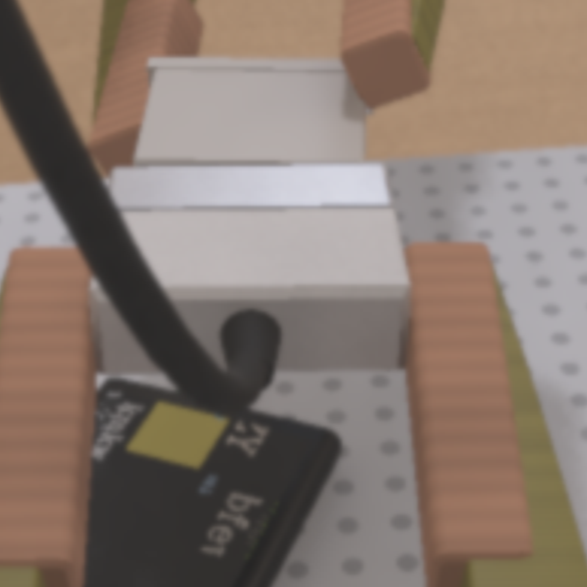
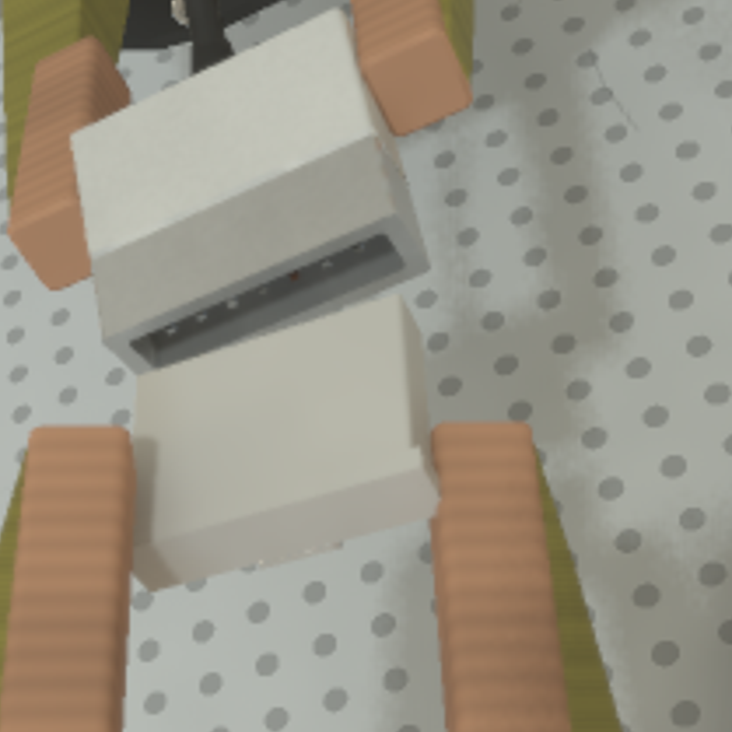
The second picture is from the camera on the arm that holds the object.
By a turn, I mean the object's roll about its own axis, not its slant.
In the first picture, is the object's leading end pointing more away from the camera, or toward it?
toward

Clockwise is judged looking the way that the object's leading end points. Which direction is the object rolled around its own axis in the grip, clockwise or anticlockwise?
anticlockwise
